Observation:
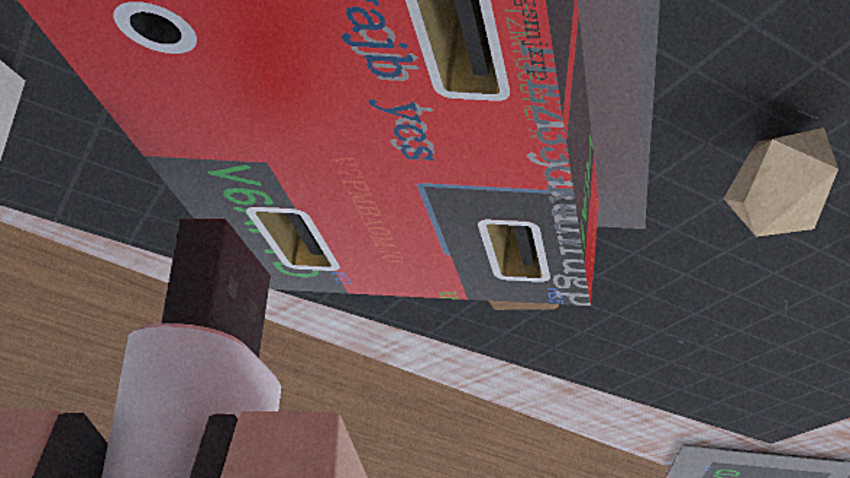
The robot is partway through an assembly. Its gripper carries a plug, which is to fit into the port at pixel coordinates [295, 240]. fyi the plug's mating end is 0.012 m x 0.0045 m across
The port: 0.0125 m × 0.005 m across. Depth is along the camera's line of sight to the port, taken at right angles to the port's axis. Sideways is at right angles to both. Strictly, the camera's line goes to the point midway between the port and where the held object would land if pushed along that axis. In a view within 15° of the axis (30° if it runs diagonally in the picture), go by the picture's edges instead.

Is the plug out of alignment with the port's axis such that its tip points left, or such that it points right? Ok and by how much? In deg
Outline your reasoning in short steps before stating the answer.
Tip at [227, 247]
20 mm back along its center line: [197, 438]
If it were straight, that would be at [186, 436]
The difference has a component of 11.4 px right
At about 11.88 px/mm, that's 11.4 / 11.88 = 1.0 mm
Its back end leans asin(1.0 / 20) = 3° that way, so its tip points left
=> left, 3°
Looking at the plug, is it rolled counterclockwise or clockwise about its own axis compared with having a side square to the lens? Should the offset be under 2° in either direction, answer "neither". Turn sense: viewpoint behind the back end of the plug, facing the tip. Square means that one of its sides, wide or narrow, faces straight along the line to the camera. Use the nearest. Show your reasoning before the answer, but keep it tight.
Across its tip, its midline runs from [204, 246] to [250, 247]
Square to the camera, that would run from [203, 242] to [252, 252]
So it's rolled about 25° counterclockwise
=> counterclockwise
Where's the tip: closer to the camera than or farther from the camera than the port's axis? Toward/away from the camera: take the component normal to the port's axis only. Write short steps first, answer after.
Tip at [227, 247], port at [295, 240]
Gap along the axis ≈ 9.2 mm
Pushed straight in, it lands at [245, 168]
Its miss has a component of 57.4 px closer to the camera
Scale that way ≈ 4.3 px/mm
Offset = 57.4 / 4.3 = 13.3 mm
=> closer
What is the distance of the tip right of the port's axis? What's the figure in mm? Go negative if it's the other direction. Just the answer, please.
-6.3
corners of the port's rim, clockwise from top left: [253, 210], [299, 213], [333, 267], [291, 264]
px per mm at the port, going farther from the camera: 3.9
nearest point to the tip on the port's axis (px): [281, 311]
